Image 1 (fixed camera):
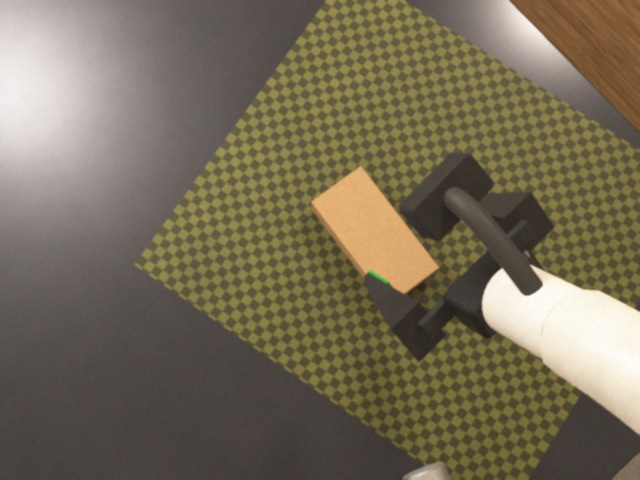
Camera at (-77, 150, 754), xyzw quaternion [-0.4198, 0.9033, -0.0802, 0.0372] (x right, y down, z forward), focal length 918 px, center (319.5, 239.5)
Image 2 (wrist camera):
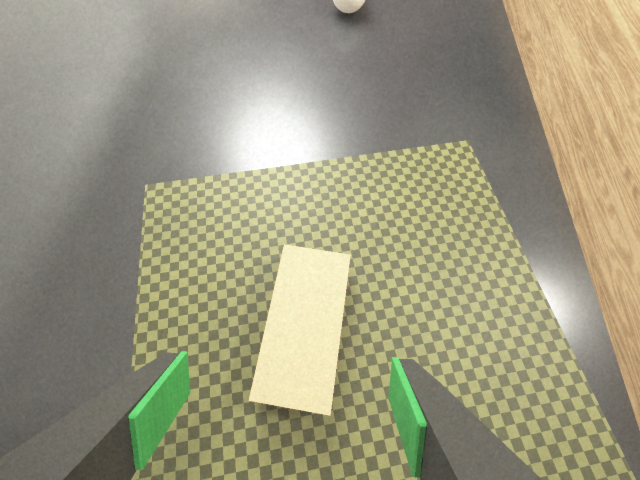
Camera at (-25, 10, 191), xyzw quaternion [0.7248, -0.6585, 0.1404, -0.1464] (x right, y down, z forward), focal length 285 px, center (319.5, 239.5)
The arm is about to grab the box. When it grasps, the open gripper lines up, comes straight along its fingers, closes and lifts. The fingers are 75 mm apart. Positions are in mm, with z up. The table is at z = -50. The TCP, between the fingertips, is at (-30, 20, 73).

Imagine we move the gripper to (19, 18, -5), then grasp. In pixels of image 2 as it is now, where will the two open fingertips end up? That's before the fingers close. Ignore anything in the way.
(258, 291) and (366, 294)

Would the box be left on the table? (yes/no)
yes

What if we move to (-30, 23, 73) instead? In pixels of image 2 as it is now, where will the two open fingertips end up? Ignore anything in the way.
(181, 371) and (381, 376)
